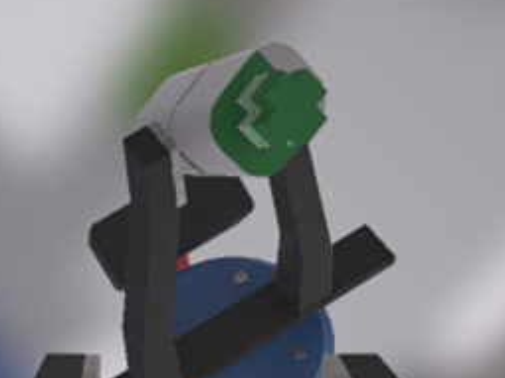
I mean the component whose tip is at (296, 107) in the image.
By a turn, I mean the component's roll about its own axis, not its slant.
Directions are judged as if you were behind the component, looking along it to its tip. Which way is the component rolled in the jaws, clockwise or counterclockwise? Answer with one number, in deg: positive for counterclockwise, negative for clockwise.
-22
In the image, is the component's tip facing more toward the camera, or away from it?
Toward
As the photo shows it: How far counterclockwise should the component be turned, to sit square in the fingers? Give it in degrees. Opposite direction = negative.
-22
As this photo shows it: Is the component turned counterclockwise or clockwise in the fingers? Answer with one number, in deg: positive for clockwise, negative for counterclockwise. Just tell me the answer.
-22
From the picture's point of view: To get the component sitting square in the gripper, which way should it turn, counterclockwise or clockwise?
Clockwise
